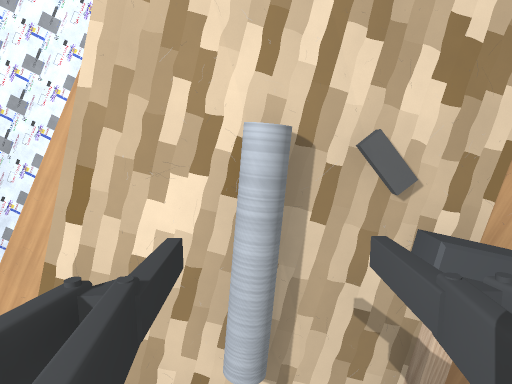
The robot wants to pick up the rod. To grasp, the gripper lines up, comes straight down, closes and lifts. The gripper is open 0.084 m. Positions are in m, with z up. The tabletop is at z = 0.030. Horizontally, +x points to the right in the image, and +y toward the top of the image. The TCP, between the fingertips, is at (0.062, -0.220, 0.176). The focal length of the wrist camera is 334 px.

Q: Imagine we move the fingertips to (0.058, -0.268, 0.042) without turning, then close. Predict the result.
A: It's held firmly, and lifts cleanly.
